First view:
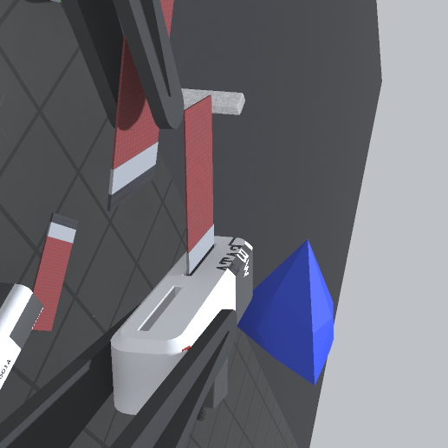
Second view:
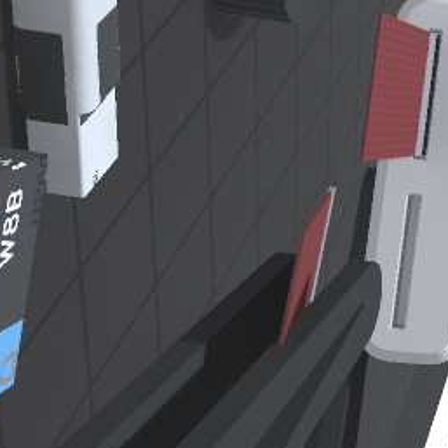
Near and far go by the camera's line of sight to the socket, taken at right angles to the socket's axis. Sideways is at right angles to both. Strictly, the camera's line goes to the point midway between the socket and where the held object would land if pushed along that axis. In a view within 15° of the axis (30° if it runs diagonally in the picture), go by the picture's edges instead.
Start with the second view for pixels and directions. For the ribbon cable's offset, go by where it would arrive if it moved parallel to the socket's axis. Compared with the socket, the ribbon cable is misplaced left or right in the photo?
Left
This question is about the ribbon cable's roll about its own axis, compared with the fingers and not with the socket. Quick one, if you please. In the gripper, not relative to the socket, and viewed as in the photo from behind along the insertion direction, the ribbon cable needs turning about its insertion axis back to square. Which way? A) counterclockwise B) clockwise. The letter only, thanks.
A
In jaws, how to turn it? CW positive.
-4°
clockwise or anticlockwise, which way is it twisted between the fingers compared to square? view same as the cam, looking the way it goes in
clockwise
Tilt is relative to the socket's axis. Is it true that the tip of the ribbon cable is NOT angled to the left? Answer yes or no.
no
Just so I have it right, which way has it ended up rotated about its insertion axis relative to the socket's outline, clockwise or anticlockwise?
Clockwise
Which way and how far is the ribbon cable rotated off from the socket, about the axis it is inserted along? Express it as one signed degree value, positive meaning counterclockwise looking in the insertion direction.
-4°
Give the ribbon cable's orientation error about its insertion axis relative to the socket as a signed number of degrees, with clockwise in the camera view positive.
4°
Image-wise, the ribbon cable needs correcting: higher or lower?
Lower
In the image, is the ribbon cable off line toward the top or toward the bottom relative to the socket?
Toward the top
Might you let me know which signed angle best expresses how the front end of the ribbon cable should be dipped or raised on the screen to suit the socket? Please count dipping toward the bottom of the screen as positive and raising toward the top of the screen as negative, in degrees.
+4°
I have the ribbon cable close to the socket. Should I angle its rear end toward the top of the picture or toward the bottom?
Top
